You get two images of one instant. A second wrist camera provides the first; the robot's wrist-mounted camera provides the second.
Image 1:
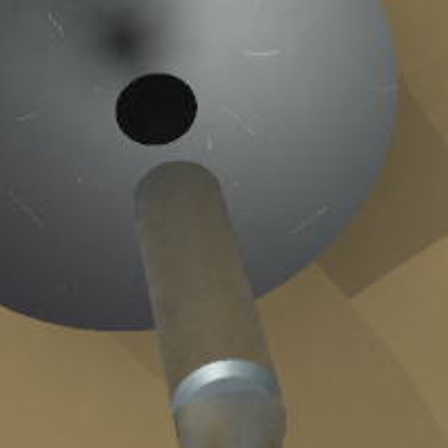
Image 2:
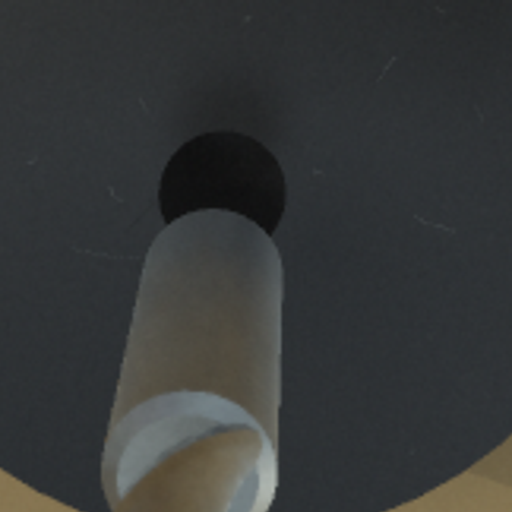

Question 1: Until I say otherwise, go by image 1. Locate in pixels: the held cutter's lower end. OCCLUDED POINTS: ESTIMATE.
[176, 194]

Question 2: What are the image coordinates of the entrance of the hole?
[156, 110]

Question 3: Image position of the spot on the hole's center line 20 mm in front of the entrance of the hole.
[171, 175]

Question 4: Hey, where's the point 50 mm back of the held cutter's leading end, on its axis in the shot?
[232, 429]

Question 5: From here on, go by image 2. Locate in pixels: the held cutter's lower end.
[213, 274]

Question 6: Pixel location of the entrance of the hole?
[222, 195]

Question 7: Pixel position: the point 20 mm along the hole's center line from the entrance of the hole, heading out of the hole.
[215, 256]

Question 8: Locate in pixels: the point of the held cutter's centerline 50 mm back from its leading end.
[185, 499]

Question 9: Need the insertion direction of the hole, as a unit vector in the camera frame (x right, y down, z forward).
[0.10, -0.52, 0.85]

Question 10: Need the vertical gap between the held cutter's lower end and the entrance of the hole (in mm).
25.4 mm

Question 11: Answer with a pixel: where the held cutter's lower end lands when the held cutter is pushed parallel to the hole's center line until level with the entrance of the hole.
[222, 194]

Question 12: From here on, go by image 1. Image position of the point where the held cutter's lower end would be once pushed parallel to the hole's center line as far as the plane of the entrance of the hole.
[156, 110]

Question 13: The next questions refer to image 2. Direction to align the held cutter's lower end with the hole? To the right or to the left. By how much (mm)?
0.0 mm

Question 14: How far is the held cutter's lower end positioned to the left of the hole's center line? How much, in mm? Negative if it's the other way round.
0.0

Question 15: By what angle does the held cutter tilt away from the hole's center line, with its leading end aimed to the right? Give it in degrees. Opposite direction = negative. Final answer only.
0

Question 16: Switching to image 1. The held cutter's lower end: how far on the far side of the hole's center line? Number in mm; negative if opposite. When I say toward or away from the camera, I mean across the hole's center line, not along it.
0.0
